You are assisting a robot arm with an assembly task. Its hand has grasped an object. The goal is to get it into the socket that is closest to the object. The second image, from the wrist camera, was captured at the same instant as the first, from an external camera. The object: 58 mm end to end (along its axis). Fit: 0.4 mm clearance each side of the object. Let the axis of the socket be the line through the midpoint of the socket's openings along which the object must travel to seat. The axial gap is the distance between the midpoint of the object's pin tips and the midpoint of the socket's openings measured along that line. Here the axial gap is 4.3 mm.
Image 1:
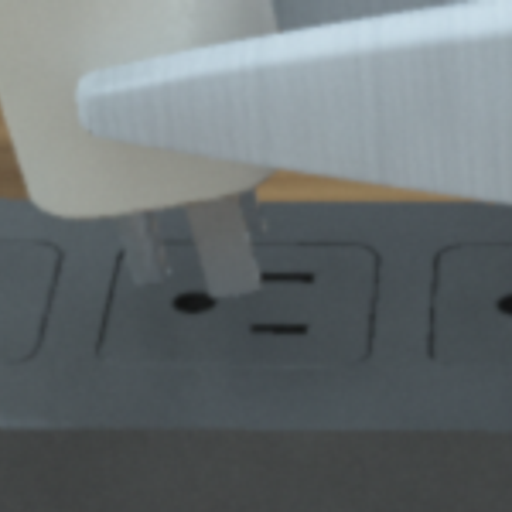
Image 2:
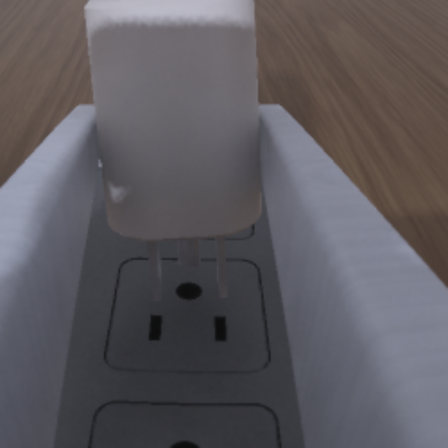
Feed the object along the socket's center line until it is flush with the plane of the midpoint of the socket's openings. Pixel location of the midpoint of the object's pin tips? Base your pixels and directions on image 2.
[189, 293]
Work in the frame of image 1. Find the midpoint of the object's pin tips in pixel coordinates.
[198, 270]
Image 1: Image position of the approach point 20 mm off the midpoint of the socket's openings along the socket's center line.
[232, 156]
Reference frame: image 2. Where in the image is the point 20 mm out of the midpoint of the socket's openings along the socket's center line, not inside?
[189, 233]
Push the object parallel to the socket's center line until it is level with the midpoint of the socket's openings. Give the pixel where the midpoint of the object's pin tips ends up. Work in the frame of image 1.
[201, 301]
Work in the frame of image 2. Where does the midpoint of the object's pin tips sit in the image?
[190, 278]
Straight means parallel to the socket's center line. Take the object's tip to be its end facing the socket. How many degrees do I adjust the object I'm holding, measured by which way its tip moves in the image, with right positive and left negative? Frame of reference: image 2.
-4°
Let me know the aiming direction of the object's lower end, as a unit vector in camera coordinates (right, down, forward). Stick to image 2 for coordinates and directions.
[0.07, 0.97, 0.23]
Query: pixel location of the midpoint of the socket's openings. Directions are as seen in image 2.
[188, 310]
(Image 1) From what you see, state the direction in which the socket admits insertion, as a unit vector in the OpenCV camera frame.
[-0.01, 0.78, 0.63]
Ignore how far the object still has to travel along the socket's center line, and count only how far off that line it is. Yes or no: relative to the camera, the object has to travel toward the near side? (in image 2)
Yes
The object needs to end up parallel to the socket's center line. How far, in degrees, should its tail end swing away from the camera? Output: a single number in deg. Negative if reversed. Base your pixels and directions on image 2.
-10
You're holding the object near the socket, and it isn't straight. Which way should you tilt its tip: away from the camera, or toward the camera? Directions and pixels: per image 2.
away
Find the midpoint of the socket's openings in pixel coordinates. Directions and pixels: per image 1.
[241, 302]
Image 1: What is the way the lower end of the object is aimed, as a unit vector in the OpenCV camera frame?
[0.16, 0.72, 0.67]
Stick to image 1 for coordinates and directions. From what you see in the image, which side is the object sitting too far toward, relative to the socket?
The left
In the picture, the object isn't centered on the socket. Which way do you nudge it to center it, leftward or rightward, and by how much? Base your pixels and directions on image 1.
Rightward, 5.0 mm
